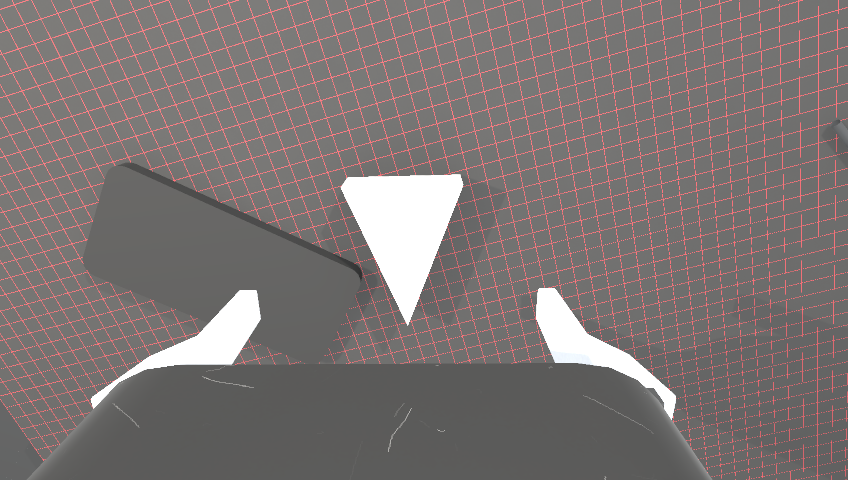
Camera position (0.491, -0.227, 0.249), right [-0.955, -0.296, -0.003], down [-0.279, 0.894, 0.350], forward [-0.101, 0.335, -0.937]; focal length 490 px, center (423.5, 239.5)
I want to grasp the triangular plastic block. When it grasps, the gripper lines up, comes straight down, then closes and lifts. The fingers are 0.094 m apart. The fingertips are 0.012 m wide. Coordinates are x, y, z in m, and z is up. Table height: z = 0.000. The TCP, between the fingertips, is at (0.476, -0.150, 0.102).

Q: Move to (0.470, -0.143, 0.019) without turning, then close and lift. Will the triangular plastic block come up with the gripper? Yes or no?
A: Yes
